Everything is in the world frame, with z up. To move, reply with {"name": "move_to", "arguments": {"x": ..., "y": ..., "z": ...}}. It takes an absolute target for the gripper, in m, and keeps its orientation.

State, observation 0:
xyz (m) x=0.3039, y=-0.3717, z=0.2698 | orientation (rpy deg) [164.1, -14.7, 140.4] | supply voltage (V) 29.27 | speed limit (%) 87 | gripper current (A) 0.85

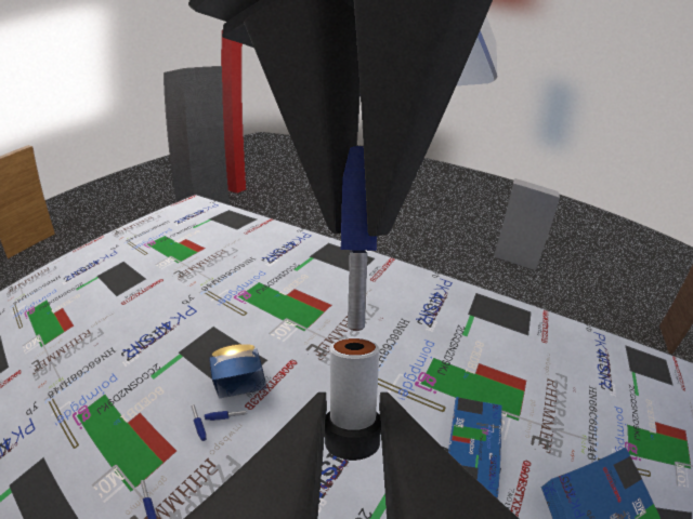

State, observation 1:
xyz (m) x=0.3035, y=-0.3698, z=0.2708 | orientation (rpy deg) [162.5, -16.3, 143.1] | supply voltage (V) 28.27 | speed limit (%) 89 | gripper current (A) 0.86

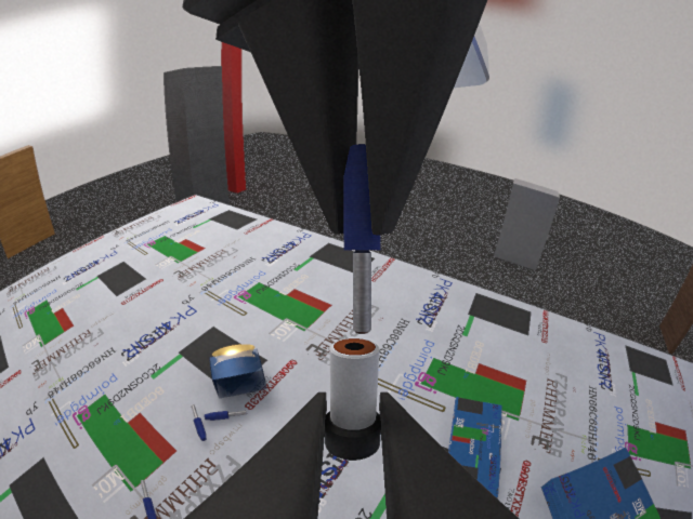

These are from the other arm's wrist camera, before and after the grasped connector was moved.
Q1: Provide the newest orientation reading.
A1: [162.5, -16.3, 143.1]

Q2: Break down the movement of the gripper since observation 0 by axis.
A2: x=-0.0004, y=0.0019, z=0.0010
